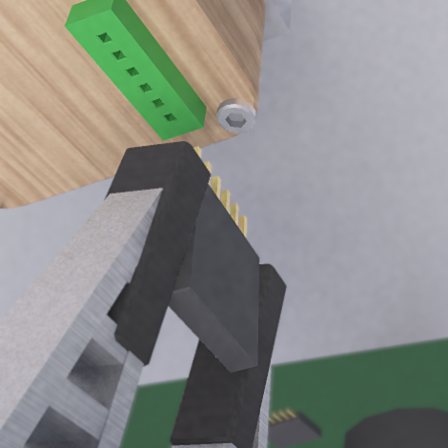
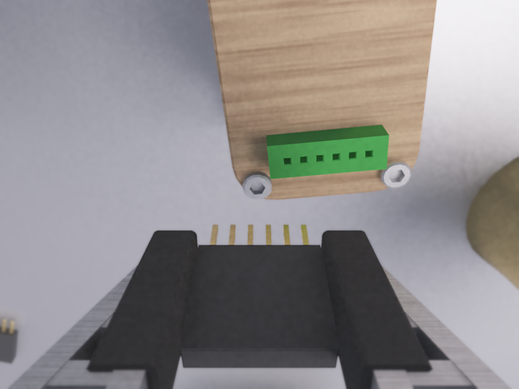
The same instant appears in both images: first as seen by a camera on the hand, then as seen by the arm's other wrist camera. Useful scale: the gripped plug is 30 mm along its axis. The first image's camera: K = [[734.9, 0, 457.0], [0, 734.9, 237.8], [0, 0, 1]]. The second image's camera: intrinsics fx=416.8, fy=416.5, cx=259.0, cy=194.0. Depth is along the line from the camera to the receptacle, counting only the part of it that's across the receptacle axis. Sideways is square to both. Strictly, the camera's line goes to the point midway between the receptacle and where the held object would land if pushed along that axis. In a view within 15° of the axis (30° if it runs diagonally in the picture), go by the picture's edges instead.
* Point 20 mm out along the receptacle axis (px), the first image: (118, 165)
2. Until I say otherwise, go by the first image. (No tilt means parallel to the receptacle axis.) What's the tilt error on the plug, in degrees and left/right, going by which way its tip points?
2° left
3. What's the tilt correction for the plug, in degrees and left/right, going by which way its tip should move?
2° right
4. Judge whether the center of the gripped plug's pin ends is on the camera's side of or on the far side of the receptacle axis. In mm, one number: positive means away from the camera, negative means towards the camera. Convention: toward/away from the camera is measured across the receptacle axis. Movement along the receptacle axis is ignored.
+7.5
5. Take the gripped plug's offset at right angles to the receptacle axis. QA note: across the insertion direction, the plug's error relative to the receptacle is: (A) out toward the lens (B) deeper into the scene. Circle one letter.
B
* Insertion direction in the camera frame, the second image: [-0.01, -0.53, 0.85]
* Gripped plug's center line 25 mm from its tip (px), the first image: (213, 306)
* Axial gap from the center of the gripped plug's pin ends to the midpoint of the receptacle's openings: 13.1 mm
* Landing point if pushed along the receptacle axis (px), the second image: (258, 191)
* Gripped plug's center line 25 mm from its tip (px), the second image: (259, 330)
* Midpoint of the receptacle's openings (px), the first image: (139, 80)
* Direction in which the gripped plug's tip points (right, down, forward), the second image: [0.00, -0.56, 0.83]
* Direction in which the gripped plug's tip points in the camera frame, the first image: [-0.16, -0.76, 0.63]
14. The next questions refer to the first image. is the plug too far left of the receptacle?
no
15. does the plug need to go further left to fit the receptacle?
yes
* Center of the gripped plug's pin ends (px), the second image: (259, 226)
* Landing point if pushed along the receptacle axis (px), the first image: (227, 133)
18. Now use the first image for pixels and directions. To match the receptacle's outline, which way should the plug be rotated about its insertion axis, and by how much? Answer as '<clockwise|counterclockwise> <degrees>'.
counterclockwise 5
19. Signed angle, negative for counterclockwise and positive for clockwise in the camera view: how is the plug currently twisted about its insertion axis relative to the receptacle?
5°
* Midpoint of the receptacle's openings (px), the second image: (327, 157)
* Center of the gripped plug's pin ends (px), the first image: (221, 185)
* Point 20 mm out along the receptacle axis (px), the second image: (344, 210)
